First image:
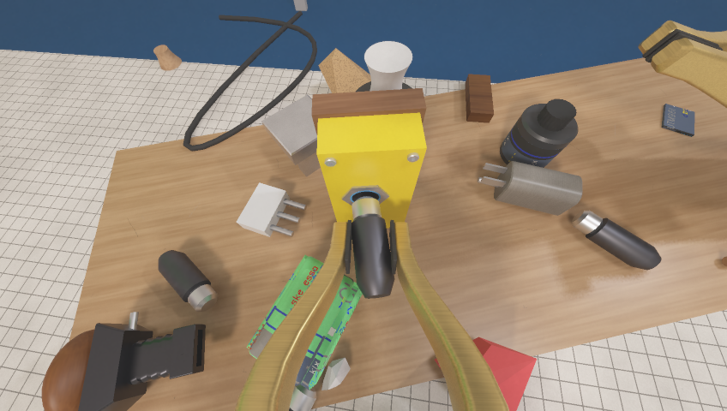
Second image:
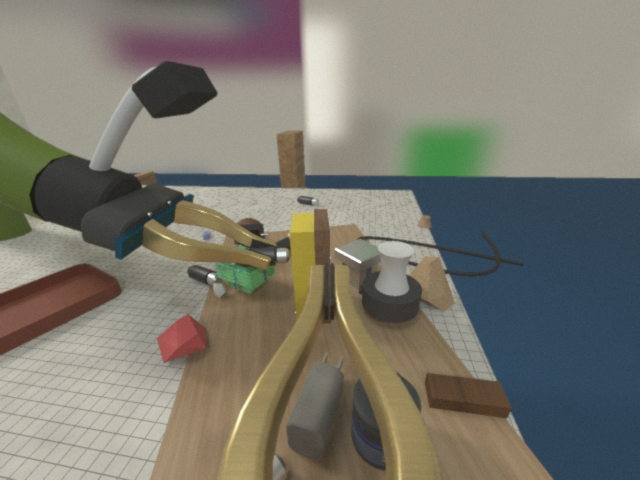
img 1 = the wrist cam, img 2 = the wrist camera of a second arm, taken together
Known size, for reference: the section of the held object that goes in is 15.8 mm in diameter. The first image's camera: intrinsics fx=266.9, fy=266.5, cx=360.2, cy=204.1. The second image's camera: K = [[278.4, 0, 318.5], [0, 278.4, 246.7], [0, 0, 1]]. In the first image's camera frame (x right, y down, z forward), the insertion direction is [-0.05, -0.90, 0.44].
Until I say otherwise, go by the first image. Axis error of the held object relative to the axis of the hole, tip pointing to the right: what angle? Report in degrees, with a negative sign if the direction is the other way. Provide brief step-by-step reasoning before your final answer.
Tip at (365, 200)
50 mm back along its center line: (376, 291)
If it were straight, that would be at (370, 291)
The difference has a component of 6.6 px to the right
At about 2.04 px/mm, that's 6.6 / 2.04 = 3.2 mm
Its back end leans asin(3.2 / 50) = 4° that way, so its tip points to the left
Answer: -4

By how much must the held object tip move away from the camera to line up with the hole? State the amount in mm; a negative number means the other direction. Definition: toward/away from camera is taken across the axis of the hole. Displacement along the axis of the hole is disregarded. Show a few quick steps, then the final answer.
The first image: tip at (365, 200), hole at (365, 198)
The second image: tip at (288, 255), hole at (293, 259)
Let g be the gap along the axis, d the offset away from the first image's camera, and s the offset to the right in the first image
s ≈ -0.3 mm
In the first image it looks 1.6 mm out along the axis: 0.89 g + 0.46 d = 1.6
In the second image it looks -4.7 mm across the axis (down is positive): 0.88 d + 0.48 s = -4.7
Solving: g = 4.5 mm, d = -5.2 mm
Answer: +5.2

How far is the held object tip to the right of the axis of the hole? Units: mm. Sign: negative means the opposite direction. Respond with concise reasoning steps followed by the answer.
Tip at (365, 200), hole at (365, 198)
Gap along the axis ≈ 4.5 mm
Pushed straight in, it lands at (364, 193)
Its miss has a component of 0.6 px to the left
Scale that way ≈ 1.7 px/mm
Offset = 0.6 / 1.7 = 0.4 mm
Answer: -0.4

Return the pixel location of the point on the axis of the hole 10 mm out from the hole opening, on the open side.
(366, 213)

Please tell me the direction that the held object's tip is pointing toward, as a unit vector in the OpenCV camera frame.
[-0.11, -0.89, 0.44]

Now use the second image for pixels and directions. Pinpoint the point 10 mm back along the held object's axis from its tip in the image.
(279, 255)

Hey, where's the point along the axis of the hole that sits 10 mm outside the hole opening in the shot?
(284, 260)

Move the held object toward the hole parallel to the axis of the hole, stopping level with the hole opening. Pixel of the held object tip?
(293, 255)

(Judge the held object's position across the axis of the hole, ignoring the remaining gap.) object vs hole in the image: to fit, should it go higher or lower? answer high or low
low

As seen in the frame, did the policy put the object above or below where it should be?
Above
